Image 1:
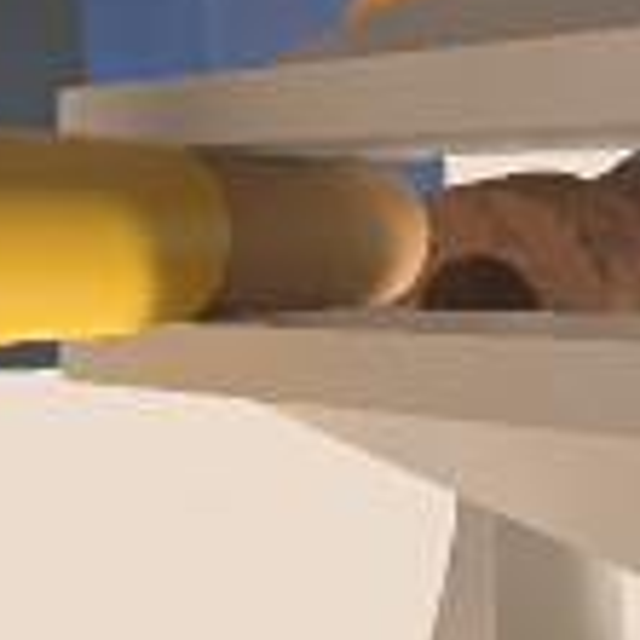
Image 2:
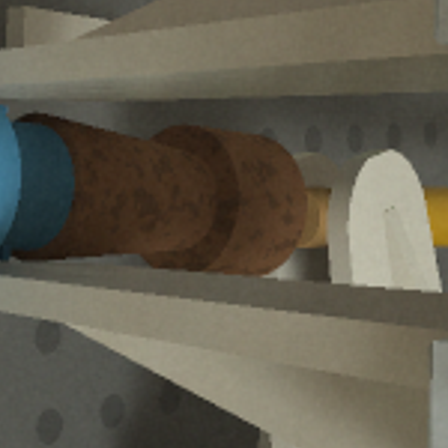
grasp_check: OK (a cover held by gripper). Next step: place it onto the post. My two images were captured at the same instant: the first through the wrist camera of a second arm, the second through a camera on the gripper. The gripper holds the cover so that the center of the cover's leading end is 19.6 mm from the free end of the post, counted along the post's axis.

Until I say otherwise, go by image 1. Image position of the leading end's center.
(479, 322)
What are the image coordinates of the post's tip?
(361, 233)
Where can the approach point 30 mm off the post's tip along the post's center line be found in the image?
(560, 233)
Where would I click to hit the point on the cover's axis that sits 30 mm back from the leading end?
(622, 274)
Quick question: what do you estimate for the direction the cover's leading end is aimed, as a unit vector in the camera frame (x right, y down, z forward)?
[-0.51, 0.08, -0.86]
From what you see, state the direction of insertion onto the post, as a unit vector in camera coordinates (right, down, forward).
[-0.56, -0.01, -0.83]
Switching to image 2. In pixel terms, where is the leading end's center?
(247, 206)
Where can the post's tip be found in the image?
(292, 217)
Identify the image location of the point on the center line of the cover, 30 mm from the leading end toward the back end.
(74, 190)
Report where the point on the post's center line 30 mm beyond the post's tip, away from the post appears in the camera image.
(160, 217)
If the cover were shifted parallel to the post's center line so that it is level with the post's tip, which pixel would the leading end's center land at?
(329, 206)
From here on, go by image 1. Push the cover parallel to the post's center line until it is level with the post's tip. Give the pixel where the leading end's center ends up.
(340, 333)
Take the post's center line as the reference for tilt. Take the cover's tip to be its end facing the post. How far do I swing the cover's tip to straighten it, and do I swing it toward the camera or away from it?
3°, away from the camera
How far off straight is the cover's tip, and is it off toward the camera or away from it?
3°, toward the camera
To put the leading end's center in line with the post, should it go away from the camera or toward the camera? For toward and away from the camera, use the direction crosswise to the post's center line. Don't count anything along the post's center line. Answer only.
Toward
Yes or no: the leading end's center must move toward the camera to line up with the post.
Yes
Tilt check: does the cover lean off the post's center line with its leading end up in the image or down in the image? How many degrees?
Down, 5°
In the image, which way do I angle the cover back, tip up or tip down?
Tip up
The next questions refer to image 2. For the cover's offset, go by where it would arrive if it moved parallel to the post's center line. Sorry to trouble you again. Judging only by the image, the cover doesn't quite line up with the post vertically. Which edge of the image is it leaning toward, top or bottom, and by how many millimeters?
Top, 1 mm
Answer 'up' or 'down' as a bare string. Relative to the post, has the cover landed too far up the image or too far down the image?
up
